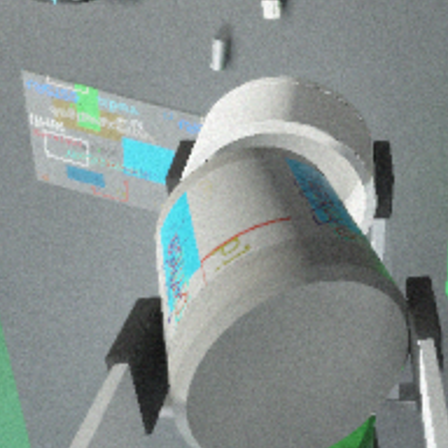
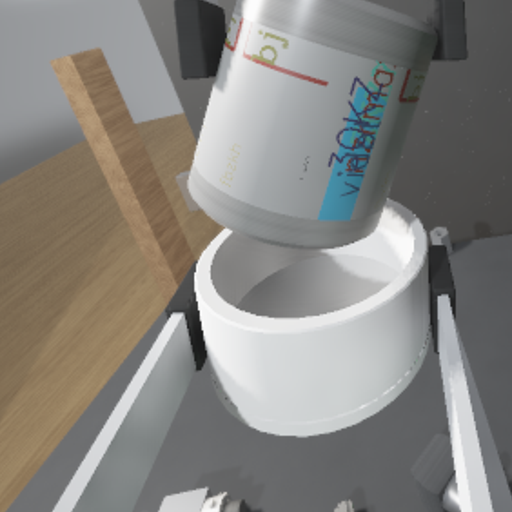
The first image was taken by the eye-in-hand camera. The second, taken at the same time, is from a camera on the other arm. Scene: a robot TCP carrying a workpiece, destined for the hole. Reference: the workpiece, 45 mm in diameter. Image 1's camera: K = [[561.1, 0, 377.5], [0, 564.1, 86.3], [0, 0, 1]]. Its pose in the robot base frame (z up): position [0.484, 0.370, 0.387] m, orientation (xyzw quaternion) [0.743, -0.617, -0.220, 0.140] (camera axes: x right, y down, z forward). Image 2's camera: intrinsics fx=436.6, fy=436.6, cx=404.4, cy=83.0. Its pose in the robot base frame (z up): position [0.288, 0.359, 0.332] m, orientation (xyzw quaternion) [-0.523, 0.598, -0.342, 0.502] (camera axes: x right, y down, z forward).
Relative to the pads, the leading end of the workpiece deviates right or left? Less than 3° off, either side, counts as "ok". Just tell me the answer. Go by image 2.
left

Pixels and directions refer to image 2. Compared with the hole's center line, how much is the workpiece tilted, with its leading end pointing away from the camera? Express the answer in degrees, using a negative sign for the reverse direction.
-2

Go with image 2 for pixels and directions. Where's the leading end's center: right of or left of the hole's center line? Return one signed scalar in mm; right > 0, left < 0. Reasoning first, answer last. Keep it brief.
Leading end at (287, 202), hole at (316, 243)
Gap along the axis ≈ 10.0 mm
Pushed straight in, it lands at (291, 238)
Its miss has a component of 24.1 px left
Scale that way ≈ 4.27 px/mm
Offset = 24.1 / 4.27 = 5.6 mm
Final answer: -5.6

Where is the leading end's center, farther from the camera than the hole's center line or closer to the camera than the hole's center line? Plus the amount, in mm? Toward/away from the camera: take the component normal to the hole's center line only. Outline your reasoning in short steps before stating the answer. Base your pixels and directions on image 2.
Image 2: leading end at (287, 202), hole at (316, 243)
Image 1: leading end at (249, 222), hole at (279, 205)
Let g be the gap along the axis, d the offset away from image 2's camera, and s the offset to the right in image 2
s ≈ -5.6 mm
In image 2 it looks 10.5 mm out along the axis: 0.84 g + 0.54 d + 0.02 s = 10.5
In image 1 it looks 5.3 mm out along the axis: 0.65 g - 0.7 d - 0.29 s = 5.3
Solving: g = 10.0 mm, d = 4.1 mm
Final answer: farther, 4.1 mm

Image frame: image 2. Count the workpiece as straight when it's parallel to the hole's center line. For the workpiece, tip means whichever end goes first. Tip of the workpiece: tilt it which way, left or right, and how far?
21° to the right

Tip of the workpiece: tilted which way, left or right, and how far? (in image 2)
21° to the left
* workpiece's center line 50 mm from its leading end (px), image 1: (305, 376)
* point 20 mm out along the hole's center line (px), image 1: (270, 259)
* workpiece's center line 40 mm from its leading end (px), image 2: (334, 42)
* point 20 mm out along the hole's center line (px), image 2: (308, 166)
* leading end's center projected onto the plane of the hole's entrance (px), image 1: (254, 197)

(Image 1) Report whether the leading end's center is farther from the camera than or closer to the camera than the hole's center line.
closer

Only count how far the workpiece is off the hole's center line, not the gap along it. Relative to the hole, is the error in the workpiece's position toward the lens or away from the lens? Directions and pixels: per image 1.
Toward the lens
